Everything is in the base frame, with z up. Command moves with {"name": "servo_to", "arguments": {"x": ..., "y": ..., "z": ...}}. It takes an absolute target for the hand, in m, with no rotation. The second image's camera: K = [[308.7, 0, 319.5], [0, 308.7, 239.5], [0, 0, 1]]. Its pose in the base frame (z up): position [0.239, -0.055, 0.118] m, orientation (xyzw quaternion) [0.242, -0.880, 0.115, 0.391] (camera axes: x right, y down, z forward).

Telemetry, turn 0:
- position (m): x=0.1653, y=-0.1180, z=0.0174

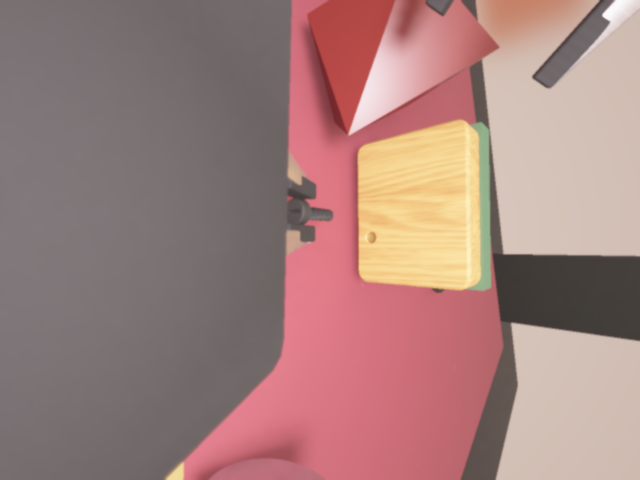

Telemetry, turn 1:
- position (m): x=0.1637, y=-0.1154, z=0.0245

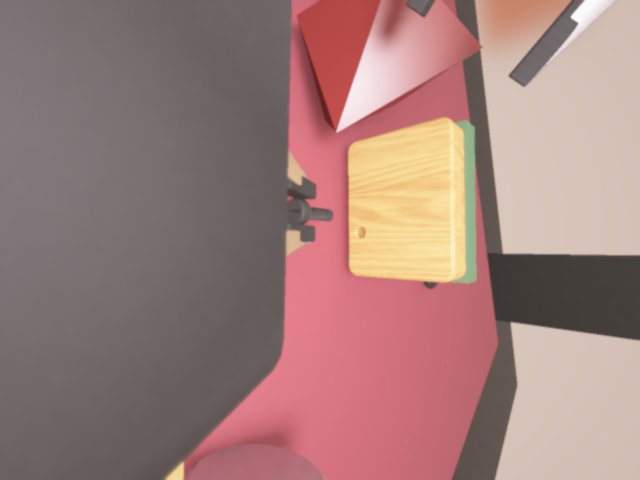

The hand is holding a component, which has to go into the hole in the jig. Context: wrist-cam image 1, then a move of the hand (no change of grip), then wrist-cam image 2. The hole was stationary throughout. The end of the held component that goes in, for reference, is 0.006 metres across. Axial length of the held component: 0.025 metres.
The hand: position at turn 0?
x=0.1653, y=-0.1180, z=0.0174
